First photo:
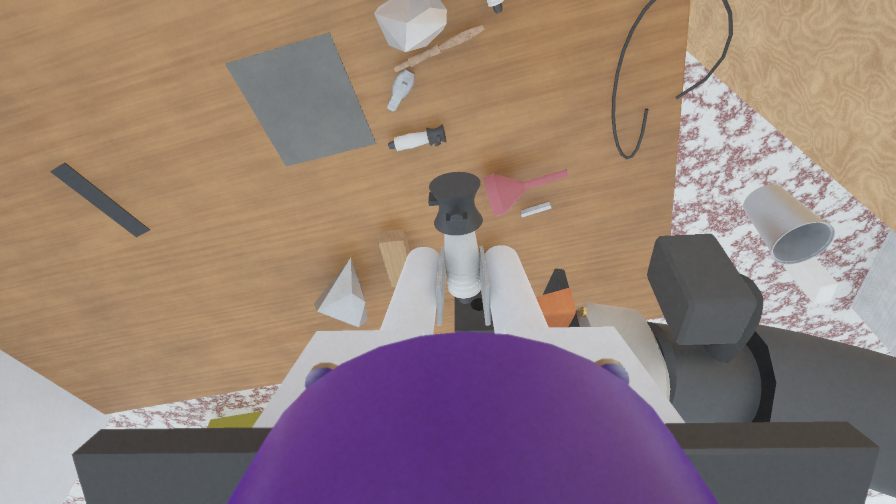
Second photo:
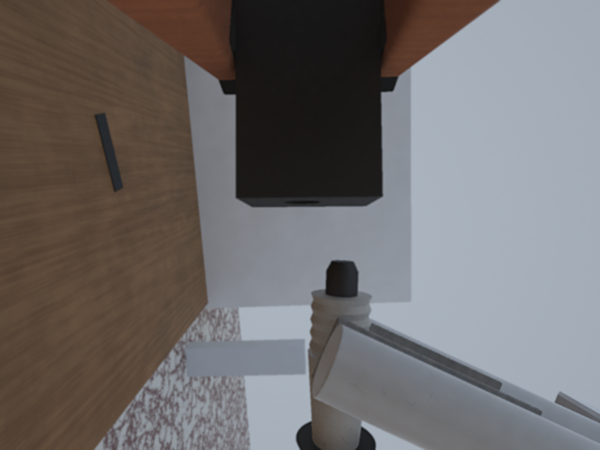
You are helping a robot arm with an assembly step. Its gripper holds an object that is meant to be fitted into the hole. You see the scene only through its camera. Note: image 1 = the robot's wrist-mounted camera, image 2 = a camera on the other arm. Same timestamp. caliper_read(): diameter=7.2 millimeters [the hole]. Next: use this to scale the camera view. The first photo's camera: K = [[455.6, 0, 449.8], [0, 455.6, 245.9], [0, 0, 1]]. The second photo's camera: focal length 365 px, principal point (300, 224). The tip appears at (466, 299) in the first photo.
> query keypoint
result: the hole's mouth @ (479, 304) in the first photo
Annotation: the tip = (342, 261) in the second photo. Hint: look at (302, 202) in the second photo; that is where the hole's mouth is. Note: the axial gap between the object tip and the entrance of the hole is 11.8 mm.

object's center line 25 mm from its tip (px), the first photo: (461, 249)
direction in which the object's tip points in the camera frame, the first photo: [0.09, 0.79, 0.61]
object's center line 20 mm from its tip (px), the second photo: (338, 357)
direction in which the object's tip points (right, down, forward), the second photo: [0.04, -1.00, 0.00]
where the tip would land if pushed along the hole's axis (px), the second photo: (342, 204)
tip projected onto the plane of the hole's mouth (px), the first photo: (467, 319)
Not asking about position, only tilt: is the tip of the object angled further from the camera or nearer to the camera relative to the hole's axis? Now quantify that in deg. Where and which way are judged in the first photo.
3° nearer
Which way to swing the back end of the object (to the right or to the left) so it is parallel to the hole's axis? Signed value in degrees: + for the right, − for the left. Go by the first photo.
+2
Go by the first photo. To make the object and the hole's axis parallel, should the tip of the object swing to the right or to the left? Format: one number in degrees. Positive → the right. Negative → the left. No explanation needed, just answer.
-2
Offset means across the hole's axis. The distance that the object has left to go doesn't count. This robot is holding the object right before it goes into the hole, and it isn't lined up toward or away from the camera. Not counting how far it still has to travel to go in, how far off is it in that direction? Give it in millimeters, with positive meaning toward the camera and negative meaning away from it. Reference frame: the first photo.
+8.3 mm
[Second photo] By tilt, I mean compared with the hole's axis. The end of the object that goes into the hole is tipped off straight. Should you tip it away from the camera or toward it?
away
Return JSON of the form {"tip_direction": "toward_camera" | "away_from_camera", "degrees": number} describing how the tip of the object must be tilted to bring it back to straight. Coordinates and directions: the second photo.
{"tip_direction": "away_from_camera", "degrees": 2}
